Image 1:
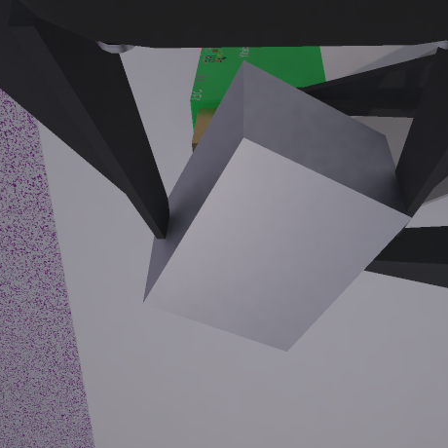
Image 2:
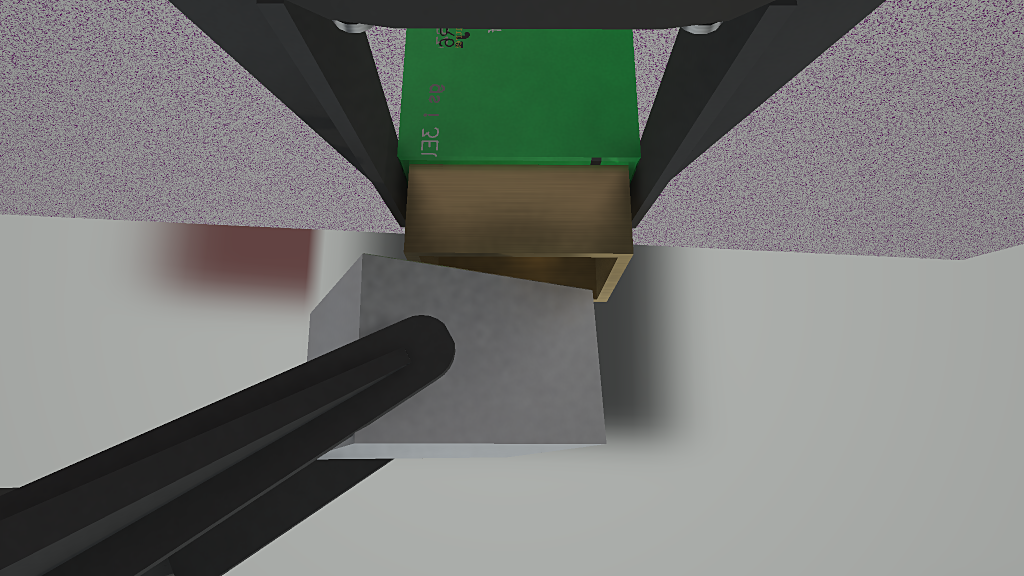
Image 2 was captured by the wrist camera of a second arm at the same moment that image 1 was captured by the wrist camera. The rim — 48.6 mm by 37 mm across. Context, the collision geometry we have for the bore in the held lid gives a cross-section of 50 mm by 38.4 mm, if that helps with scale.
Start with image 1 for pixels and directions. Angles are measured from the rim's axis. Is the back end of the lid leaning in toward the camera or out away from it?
away
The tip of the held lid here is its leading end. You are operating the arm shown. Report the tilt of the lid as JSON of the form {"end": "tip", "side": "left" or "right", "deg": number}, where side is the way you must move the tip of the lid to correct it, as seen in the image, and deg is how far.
{"end": "tip", "side": "right", "deg": 2}
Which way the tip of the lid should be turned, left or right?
It should be turned to the right.
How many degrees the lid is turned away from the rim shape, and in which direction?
30° clockwise
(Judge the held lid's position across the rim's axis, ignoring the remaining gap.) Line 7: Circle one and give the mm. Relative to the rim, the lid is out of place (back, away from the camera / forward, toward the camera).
Forward, toward the camera, 16.6 mm
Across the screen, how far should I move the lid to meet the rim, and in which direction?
1.2 mm to the left
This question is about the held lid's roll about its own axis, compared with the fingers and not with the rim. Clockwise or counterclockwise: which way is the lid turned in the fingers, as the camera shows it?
clockwise
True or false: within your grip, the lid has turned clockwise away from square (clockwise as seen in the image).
True
